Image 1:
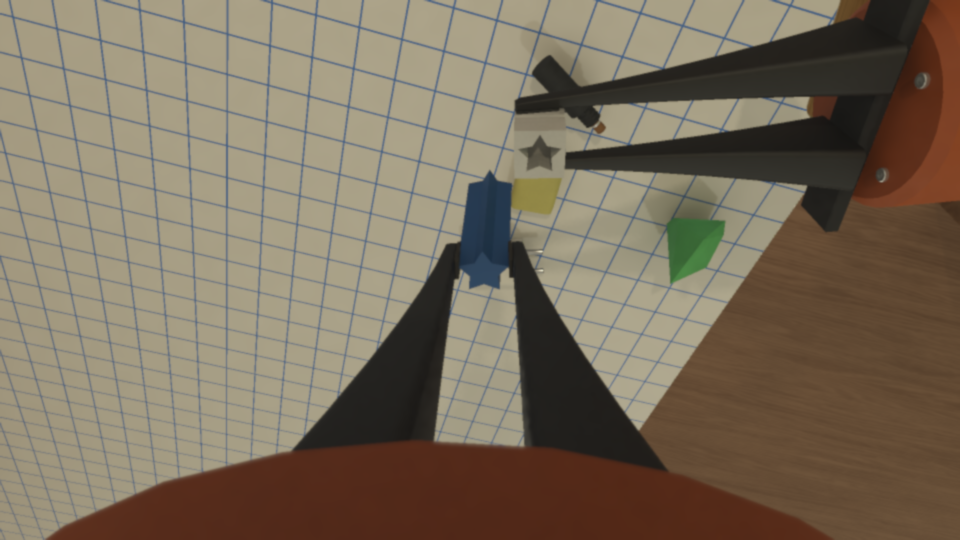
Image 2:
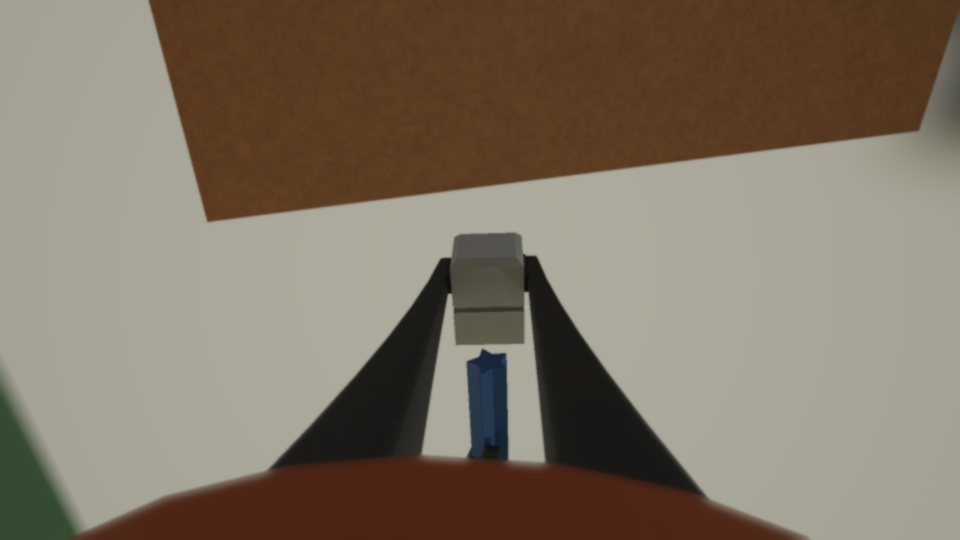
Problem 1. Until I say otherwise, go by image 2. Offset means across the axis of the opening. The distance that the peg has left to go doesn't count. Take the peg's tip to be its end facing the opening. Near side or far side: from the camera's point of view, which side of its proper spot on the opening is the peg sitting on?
Far side
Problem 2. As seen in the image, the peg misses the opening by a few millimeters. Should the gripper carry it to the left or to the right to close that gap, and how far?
To the right, 0.9 mm
